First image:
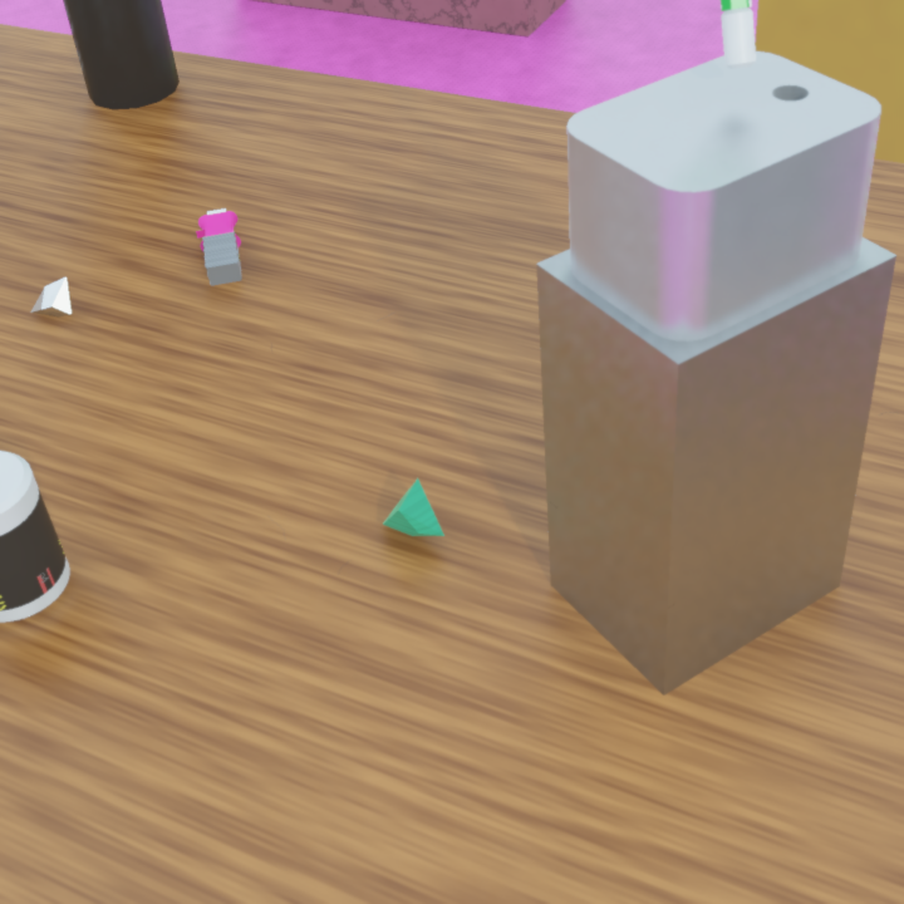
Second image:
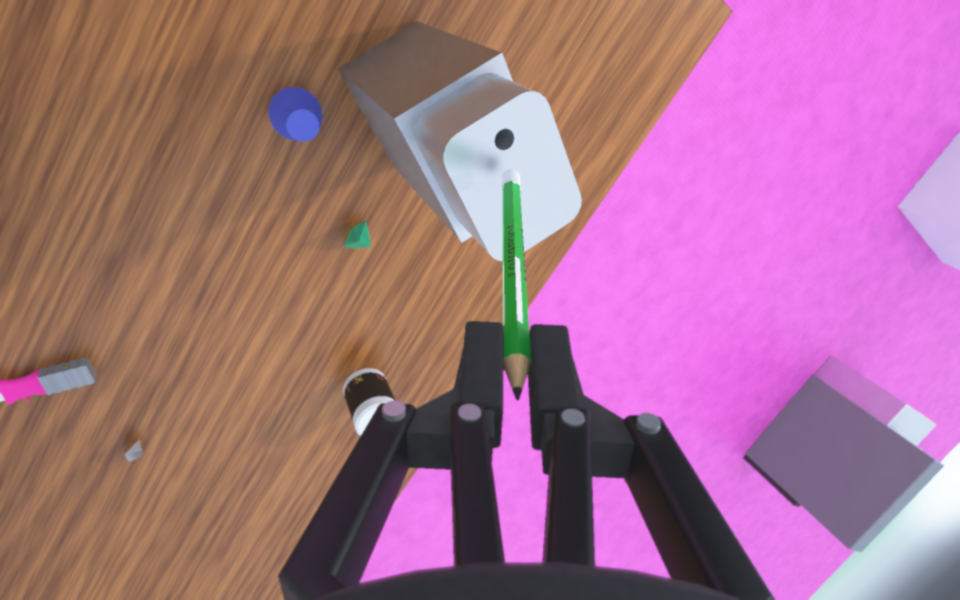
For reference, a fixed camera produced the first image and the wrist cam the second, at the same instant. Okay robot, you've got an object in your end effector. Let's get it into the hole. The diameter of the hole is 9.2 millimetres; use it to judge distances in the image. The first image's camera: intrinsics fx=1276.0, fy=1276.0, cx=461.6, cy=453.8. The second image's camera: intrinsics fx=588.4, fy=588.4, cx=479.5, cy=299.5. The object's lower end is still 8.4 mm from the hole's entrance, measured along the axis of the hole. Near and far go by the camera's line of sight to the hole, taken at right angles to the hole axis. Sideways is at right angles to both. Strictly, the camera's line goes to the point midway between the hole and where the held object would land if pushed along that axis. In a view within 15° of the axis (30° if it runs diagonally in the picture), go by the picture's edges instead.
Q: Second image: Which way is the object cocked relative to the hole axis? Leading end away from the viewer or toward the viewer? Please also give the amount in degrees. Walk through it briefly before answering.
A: Leading end at [510, 176]
50 mm back along its center line: [512, 227]
If it were straight, that would be at [572, 221]
The difference has a component of 37.5 px toward the viewer
At about 2.26 px/mm, that's 37.5 / 2.26 = 16.6 mm
Its tail end leans asin(16.6 / 50) = 19° that way, so its leading end points away from the viewer
=> away, 19 deg
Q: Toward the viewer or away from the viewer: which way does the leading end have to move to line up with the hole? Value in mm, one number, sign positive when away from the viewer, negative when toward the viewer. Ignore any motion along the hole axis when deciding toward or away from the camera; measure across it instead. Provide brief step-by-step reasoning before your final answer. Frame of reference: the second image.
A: The second image: leading end at [510, 176], hole at [504, 139]
The first image: leading end at [740, 67], hole at [790, 93]
Let g be the gap along the axis, d the offset away from the second image's camera, and s the offset downward in the second image
s ≈ 11.0 mm
In the second image it looks 10.3 mm out along the axis: 0.5 g + 0.87 d - 0.04 s = 10.3
In the first image it looks 5.8 mm out along the axis: 0.9 g - 0.41 d + 0.11 s = 5.8
Solving: g = 8.5 mm, d = 7.5 mm
=> -7.5
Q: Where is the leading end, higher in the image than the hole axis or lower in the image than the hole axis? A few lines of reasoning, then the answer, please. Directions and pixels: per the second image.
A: Leading end at [510, 176], hole at [504, 139]
Gap along the axis ≈ 8.4 mm
Pushed straight in, it lands at [502, 170]
Its miss has a component of 26.5 px toward the bottom of the picture
Scale that way ≈ 2.41 px/mm
Offset = 26.5 / 2.41 = 11.0 mm
=> lower
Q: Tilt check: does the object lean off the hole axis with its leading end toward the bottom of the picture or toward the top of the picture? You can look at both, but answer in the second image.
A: up
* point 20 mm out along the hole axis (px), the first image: [797, 15]
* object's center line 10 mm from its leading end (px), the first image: [737, 25]
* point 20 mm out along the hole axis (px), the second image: [526, 153]
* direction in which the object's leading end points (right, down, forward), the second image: [0.03, -0.53, 0.85]
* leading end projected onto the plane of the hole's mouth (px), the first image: [738, 99]
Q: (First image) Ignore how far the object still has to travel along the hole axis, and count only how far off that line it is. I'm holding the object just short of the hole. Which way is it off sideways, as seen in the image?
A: Left.
